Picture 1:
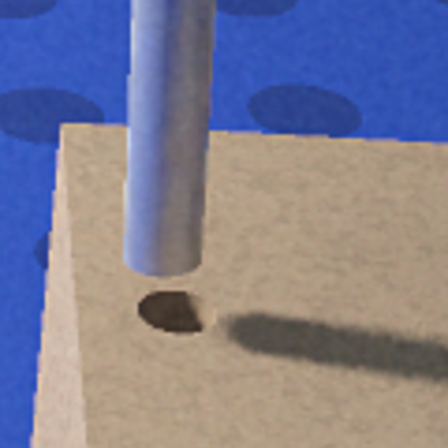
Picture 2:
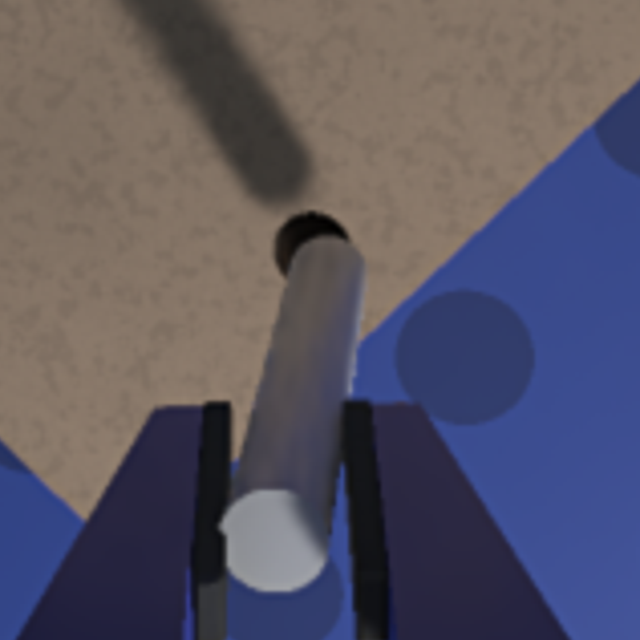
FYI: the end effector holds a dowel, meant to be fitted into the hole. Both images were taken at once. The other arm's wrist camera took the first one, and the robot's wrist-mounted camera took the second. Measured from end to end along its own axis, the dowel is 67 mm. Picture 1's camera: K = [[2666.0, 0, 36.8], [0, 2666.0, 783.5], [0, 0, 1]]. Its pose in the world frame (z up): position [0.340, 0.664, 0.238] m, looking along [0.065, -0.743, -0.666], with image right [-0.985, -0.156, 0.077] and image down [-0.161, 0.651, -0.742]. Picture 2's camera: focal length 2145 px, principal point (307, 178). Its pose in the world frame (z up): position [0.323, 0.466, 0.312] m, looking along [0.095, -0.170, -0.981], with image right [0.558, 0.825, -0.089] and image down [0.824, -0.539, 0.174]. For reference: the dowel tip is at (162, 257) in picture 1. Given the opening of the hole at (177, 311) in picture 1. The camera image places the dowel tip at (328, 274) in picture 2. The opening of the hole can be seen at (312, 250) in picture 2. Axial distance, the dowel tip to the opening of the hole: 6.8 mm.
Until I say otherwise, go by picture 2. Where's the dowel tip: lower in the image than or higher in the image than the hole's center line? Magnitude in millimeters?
Lower, 1.0 mm
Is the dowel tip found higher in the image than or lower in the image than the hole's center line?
Lower
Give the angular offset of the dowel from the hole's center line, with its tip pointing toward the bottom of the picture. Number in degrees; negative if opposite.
-4
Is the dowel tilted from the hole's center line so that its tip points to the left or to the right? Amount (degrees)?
Left, 1°
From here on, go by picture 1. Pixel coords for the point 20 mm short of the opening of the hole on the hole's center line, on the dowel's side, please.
(199, 138)
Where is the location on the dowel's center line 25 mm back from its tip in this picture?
(173, 25)
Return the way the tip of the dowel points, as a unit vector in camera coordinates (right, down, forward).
[-0.01, 0.77, 0.64]
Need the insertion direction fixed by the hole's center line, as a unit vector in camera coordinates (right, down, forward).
[-0.08, 0.74, 0.67]
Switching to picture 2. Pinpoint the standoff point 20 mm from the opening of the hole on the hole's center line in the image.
(294, 293)
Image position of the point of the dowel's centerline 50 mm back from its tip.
(291, 454)
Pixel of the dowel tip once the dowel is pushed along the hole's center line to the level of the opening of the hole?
(333, 260)
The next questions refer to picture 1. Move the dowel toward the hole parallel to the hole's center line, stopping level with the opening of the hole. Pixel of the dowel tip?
(155, 315)
